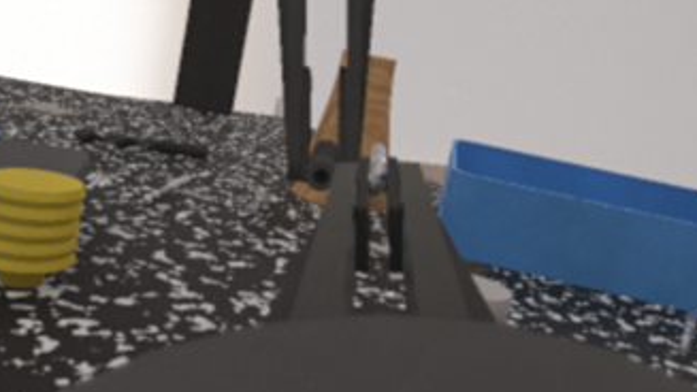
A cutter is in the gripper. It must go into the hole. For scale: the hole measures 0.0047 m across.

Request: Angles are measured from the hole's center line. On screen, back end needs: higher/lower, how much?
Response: Lower, 3°
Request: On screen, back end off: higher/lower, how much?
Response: Higher, 3°
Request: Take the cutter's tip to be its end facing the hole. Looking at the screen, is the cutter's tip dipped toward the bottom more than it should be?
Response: Yes
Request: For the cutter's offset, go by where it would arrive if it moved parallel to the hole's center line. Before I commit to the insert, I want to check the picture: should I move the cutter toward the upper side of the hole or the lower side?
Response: Move it toward the lower side in the picture.
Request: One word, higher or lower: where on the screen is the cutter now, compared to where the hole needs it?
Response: higher
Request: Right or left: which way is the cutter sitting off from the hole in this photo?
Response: right
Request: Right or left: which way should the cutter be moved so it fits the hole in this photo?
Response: left
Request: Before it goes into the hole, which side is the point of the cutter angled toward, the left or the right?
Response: It's angled toward the right.
